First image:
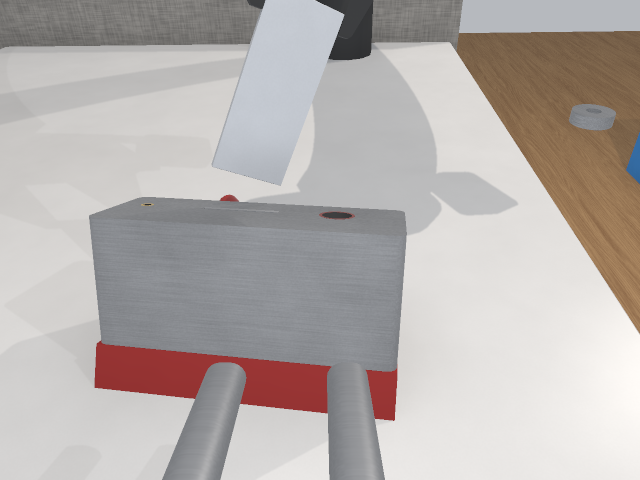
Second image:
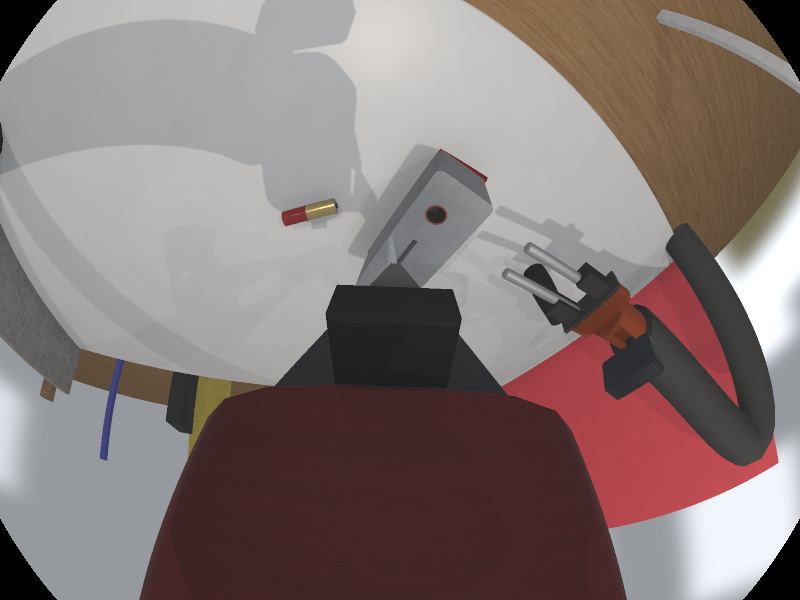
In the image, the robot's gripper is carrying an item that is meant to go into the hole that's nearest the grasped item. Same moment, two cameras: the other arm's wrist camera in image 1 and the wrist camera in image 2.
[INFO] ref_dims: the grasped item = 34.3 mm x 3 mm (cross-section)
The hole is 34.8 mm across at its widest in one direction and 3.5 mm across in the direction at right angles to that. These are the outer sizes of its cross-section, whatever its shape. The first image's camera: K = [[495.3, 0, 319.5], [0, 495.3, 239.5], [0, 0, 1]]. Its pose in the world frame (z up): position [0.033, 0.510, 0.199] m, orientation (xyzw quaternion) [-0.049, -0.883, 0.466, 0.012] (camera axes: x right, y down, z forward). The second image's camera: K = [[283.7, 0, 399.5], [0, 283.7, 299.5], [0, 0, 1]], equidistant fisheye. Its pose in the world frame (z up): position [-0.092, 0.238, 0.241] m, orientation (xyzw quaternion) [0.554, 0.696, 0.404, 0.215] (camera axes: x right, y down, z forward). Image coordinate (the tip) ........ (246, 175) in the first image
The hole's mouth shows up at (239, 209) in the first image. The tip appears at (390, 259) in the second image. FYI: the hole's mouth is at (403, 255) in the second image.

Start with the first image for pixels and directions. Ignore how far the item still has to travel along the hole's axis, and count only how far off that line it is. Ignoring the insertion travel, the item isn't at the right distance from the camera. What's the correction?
Bring it closer to the camera.
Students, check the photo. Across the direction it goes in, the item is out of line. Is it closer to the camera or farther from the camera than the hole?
Farther
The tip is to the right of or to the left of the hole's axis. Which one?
right
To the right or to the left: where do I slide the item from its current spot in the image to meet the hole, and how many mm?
To the left, 3.6 mm
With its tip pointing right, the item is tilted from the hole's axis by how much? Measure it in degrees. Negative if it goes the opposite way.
-19
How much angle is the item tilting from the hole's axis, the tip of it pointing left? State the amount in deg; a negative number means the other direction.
19
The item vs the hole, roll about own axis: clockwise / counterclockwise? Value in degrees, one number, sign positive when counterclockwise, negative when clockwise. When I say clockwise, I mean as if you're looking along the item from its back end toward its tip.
30
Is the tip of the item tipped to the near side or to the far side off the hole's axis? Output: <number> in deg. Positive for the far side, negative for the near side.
8
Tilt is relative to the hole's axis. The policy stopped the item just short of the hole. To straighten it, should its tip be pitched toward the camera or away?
Its tip should be pitched toward the camera.
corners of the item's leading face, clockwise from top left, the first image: (211, 164), (279, 183), (280, 186), (212, 166)
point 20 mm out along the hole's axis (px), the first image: (238, 166)
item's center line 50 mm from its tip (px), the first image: (283, 71)
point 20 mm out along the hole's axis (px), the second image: (400, 270)
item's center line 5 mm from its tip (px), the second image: (390, 261)
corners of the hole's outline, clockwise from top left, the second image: (413, 239), (417, 242), (394, 270), (390, 268)
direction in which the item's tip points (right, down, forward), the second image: [-0.07, -0.46, 0.89]
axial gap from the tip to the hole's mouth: 14.4 mm
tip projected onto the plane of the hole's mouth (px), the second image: (393, 248)
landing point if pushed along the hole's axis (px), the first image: (247, 205)
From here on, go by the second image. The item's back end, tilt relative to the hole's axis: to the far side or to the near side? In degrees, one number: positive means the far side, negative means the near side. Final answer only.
-19
